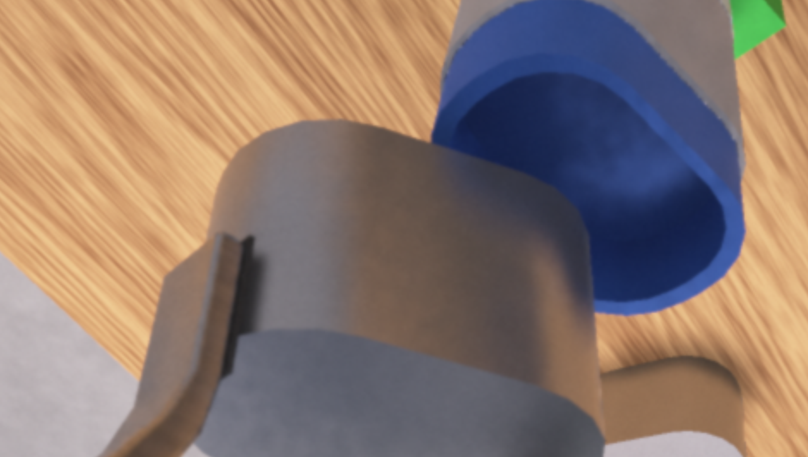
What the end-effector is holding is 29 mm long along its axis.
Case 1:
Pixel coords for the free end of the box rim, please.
[586, 196]

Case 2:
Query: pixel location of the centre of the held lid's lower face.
[399, 233]

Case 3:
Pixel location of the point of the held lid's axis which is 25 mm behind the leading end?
[389, 403]

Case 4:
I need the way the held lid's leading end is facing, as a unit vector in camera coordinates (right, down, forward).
[0.09, -0.79, 0.61]

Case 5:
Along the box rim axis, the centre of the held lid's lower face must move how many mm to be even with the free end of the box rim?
4.7 mm

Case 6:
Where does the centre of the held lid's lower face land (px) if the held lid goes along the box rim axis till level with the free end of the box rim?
[405, 210]

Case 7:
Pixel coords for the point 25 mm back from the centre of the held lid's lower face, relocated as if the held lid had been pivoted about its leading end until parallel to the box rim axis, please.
[360, 378]

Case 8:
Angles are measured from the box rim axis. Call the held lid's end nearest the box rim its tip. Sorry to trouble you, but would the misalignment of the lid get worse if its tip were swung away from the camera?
No

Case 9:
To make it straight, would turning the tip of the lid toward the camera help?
No

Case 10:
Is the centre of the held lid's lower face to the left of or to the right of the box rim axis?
left

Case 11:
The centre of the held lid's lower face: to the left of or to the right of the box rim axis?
left

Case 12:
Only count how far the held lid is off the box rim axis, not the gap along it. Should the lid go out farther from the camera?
No

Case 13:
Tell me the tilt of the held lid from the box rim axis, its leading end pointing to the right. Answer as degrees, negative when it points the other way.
-8

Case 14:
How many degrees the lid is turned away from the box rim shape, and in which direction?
21° counterclockwise

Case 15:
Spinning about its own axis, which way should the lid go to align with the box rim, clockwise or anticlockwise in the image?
It should go clockwise.

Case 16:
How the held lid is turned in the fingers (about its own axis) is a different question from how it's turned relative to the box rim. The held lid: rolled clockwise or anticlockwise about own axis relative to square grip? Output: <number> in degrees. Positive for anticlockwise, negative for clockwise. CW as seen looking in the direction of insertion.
21

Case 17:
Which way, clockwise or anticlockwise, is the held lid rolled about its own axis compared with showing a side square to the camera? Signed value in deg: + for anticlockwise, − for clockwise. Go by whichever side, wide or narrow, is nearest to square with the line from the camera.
-20

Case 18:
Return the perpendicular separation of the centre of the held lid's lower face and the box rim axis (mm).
22.5 mm
